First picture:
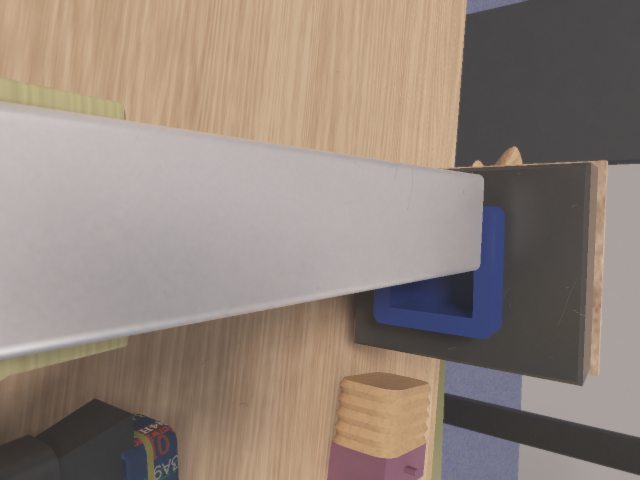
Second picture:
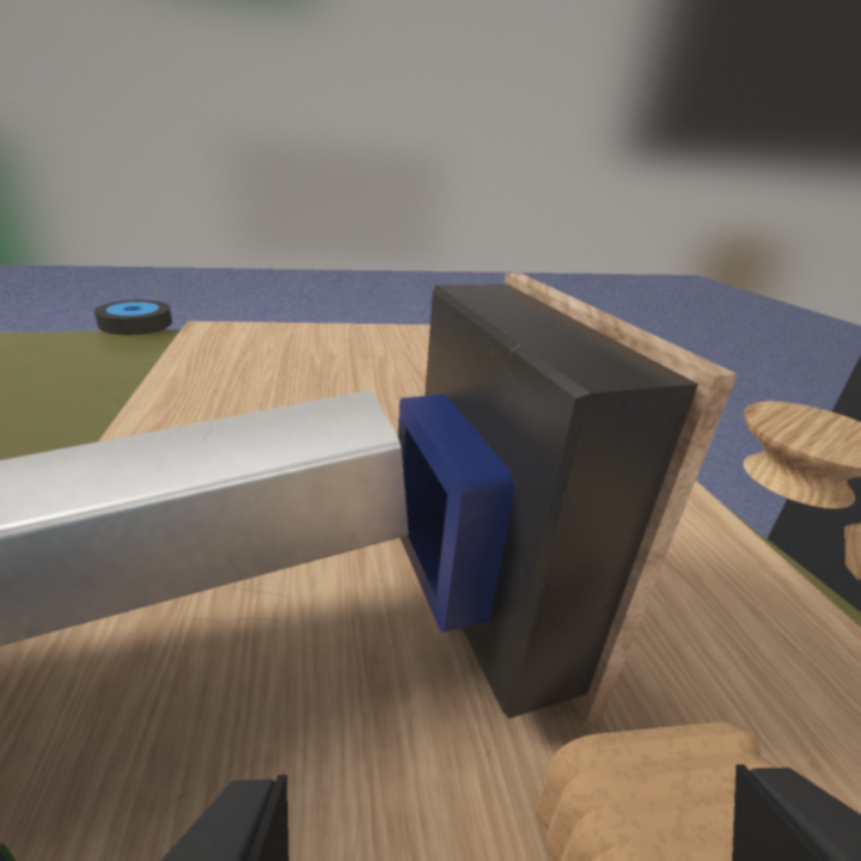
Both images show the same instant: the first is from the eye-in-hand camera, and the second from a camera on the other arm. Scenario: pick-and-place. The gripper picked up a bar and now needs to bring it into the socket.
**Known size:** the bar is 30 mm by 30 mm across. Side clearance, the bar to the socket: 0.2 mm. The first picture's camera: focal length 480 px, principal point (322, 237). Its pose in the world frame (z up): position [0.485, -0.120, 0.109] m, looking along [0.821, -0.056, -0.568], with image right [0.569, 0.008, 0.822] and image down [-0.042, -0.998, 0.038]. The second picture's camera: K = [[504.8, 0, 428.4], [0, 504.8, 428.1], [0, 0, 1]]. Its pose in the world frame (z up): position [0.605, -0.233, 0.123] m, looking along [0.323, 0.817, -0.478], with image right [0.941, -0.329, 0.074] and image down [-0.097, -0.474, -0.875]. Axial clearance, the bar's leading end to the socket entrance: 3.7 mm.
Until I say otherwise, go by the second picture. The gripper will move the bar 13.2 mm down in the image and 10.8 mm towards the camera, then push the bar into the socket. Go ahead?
Not yet. Swing the bar's tail end 5.7 deg up in the image and 4.6 deg towards the camera, pivoting on its tip. Then make that move, and push it straight in.
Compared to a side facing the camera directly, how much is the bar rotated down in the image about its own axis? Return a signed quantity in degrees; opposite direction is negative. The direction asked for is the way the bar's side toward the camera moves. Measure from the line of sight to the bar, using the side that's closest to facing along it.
36.0
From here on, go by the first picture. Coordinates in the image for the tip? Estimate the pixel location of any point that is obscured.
(438, 221)
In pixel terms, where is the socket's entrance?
(429, 268)
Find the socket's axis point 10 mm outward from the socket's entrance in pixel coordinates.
(417, 271)
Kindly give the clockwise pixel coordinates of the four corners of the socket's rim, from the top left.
(390, 223), (474, 225), (472, 318), (389, 307)
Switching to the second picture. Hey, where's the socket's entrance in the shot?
(420, 508)
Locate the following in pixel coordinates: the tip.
(388, 460)
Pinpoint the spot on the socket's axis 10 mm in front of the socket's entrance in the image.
(380, 514)
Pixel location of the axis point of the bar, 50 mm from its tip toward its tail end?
(189, 506)
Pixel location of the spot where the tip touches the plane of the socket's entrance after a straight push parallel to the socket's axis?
(401, 459)
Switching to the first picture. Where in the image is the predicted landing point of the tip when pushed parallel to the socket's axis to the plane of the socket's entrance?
(442, 221)
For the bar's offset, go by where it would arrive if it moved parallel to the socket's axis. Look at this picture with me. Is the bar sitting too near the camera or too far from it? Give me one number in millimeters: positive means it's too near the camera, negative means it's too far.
+7.2 mm
